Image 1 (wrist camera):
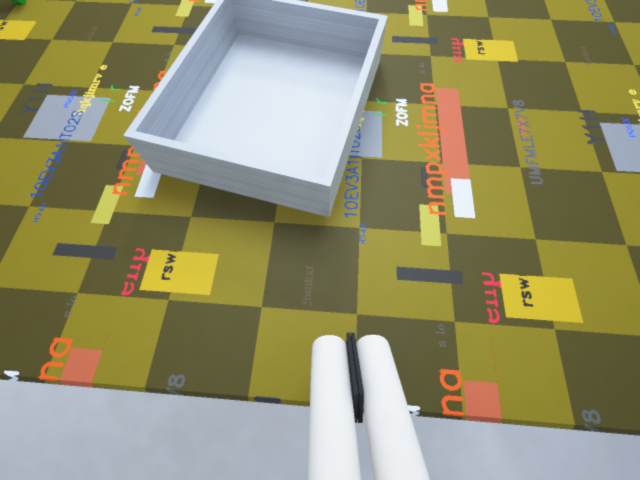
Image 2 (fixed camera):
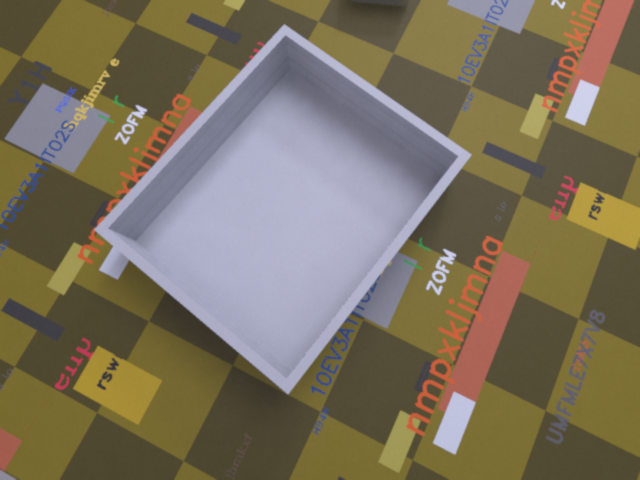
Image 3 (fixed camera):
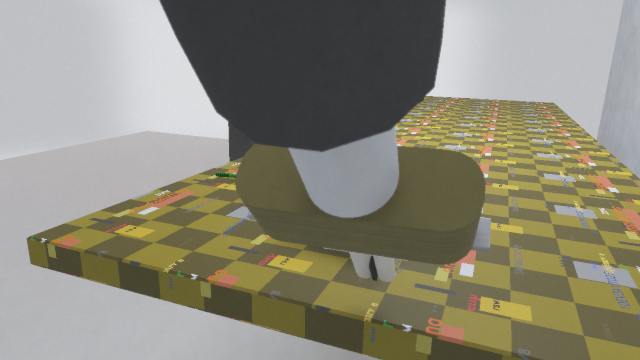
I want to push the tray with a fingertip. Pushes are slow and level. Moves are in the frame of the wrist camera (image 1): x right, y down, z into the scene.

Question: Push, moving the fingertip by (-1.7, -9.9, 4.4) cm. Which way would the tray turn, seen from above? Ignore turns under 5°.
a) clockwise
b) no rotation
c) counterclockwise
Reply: c
